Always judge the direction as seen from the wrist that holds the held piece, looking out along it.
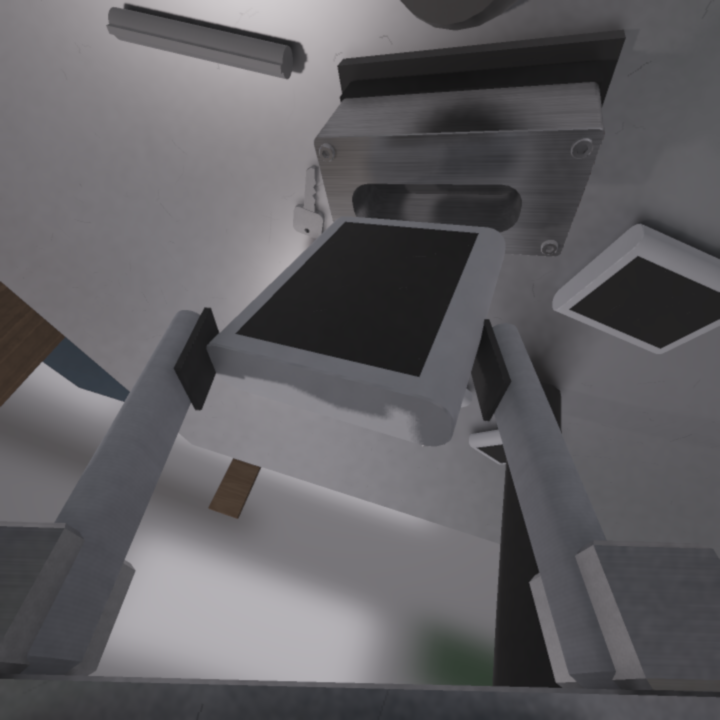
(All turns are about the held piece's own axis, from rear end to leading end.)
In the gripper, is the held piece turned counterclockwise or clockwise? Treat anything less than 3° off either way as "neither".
counterclockwise
